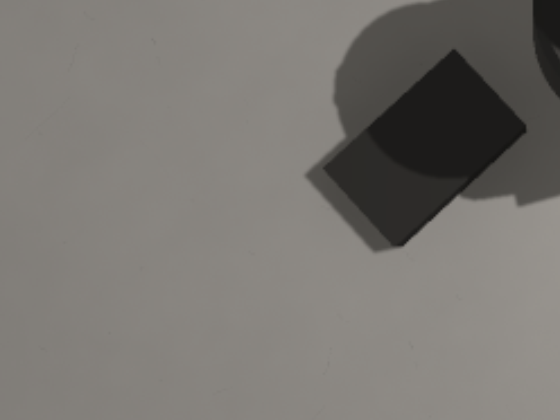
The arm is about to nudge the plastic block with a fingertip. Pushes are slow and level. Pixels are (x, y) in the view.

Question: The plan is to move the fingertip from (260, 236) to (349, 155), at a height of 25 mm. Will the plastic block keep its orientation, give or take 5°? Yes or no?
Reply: No
